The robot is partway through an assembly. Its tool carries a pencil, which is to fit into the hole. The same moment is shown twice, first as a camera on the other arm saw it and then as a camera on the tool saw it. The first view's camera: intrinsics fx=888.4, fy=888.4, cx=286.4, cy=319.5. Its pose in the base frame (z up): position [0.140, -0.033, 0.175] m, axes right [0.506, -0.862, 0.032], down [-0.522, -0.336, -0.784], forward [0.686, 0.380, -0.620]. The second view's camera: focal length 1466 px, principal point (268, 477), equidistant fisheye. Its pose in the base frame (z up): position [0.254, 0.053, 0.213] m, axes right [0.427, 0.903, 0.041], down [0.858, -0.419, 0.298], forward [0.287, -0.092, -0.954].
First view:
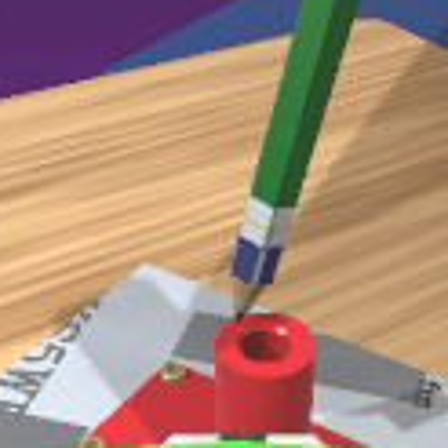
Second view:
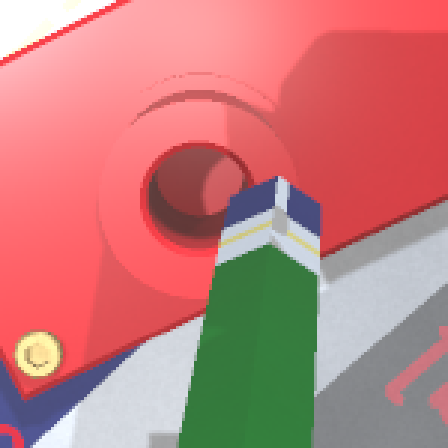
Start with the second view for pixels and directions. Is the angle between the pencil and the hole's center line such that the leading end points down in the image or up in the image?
up
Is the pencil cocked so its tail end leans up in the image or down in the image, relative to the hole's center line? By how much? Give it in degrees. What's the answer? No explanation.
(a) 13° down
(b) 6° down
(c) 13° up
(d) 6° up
a
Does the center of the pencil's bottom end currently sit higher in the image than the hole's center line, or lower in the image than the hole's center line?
higher
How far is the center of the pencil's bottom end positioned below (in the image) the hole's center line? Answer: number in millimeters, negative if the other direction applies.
-1.8
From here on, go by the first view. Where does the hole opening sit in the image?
(265, 343)
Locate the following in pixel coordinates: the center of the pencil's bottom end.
(237, 320)
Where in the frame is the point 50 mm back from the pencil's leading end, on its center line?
(296, 118)
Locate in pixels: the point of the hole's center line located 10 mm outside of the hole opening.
(266, 307)
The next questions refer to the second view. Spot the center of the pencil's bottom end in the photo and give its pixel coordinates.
(278, 184)
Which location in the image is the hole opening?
(198, 199)
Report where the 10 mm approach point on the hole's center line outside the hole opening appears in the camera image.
(197, 210)
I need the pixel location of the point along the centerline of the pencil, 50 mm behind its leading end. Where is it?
(254, 383)
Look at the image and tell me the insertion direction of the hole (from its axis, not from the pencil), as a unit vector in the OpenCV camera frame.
[-0.04, -0.30, 0.95]
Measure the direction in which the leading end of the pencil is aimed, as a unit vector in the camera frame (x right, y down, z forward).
[0.05, -0.50, 0.86]
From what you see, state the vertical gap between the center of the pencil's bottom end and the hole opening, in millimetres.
1.3 mm
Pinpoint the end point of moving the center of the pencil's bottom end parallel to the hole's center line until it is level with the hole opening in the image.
(277, 182)
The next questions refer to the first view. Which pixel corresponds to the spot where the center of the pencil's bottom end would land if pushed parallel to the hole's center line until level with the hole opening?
(237, 325)
